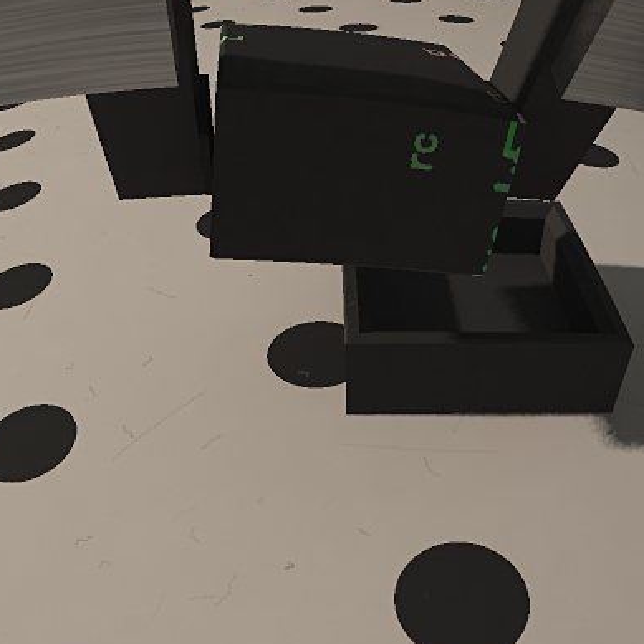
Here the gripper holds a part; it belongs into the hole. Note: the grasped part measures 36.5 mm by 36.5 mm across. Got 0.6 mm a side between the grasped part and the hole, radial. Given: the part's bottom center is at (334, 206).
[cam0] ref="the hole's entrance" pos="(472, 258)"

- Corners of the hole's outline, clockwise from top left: (361, 207), (546, 209), (603, 325), (372, 324)
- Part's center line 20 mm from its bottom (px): (352, 81)
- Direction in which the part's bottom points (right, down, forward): [-0.06, 0.67, 0.74]

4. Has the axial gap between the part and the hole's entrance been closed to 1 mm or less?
No
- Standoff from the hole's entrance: 15.7 mm
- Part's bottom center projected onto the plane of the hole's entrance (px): (338, 289)

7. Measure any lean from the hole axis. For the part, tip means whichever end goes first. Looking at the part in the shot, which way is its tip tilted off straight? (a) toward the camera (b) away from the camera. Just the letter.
a

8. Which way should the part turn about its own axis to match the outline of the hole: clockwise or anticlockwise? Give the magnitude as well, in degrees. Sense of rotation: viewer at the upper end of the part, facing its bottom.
Clockwise, 6 degrees

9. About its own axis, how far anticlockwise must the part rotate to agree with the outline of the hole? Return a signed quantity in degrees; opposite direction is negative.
-6

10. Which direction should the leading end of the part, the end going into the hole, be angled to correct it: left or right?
right

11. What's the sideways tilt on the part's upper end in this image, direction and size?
Right, 10°

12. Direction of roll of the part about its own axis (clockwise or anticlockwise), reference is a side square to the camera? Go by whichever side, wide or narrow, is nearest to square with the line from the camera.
Anticlockwise

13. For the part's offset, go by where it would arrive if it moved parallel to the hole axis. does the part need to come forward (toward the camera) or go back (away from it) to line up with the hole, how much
back, 12.1 mm

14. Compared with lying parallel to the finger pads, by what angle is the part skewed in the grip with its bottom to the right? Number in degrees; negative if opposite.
-5
